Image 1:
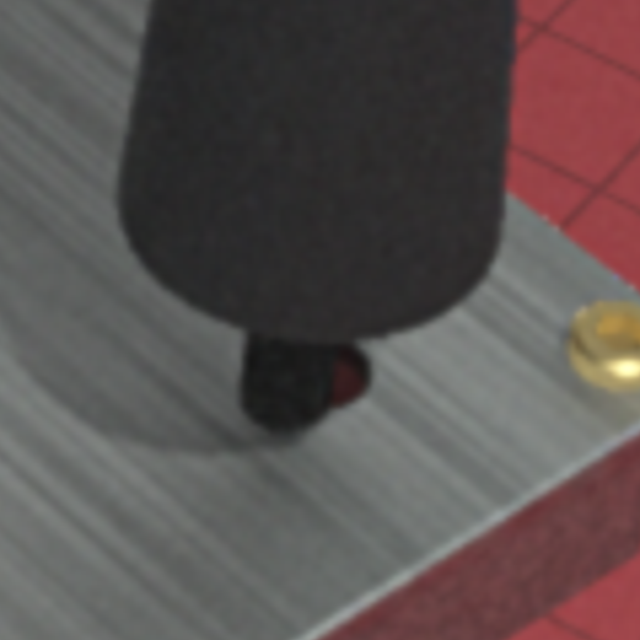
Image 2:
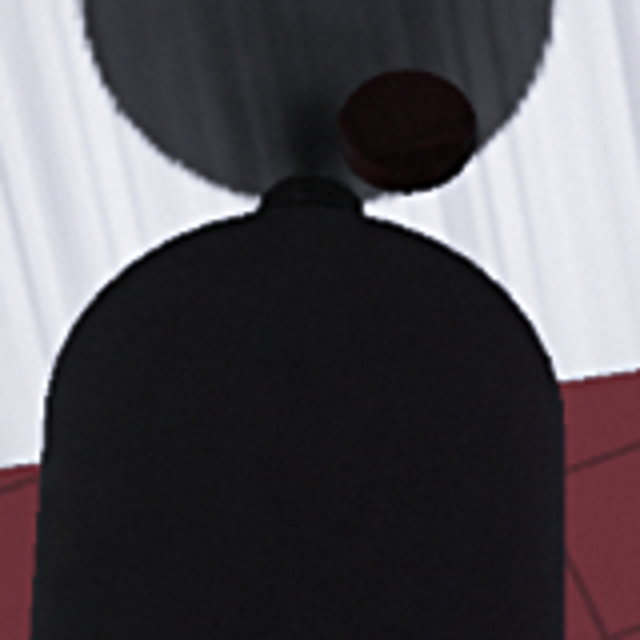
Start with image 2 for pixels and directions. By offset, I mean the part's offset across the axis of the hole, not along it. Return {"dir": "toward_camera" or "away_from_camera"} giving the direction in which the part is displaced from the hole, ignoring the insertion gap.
{"dir": "away_from_camera"}

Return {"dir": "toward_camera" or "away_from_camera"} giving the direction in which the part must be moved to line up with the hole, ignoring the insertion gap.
{"dir": "toward_camera"}

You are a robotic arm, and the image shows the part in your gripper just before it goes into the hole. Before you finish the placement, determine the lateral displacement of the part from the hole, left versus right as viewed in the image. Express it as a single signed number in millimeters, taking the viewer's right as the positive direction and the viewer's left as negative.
-4.9 mm

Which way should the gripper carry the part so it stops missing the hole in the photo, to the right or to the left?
It should carry it to the right.
